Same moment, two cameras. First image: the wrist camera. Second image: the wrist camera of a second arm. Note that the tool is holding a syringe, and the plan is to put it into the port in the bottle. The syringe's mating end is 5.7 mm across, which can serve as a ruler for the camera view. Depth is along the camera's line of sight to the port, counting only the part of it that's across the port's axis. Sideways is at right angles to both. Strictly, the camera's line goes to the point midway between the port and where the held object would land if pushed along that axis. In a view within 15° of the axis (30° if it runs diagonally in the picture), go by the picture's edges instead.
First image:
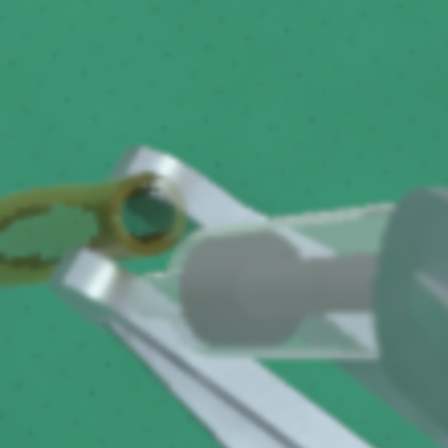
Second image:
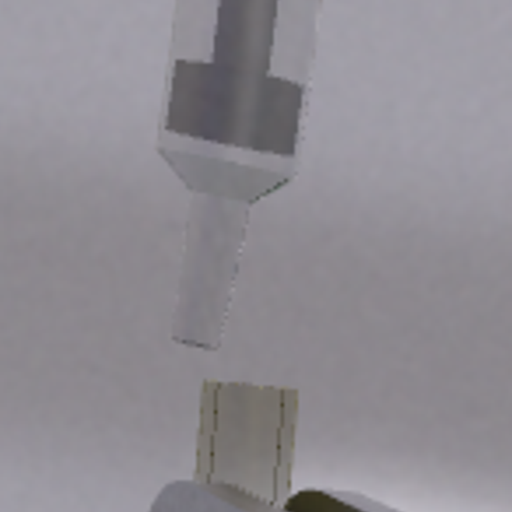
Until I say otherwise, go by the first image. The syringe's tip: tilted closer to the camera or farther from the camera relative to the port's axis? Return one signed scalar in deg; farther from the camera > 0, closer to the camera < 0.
-9
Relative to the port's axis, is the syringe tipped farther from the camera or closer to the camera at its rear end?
Farther
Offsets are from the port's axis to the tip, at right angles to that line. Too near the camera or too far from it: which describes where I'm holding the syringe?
Too near the camera.
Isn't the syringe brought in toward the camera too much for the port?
Yes
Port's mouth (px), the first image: [148, 213]
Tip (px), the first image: [147, 296]
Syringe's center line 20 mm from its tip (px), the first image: [239, 291]
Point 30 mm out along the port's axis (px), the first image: [248, 193]
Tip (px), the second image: [194, 344]
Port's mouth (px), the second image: [250, 385]
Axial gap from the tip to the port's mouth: 3 mm
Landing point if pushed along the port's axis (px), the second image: [191, 380]
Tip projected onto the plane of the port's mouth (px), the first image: [138, 297]
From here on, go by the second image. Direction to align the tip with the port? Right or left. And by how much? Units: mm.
6 mm right
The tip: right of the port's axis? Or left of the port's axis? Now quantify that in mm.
6 mm left
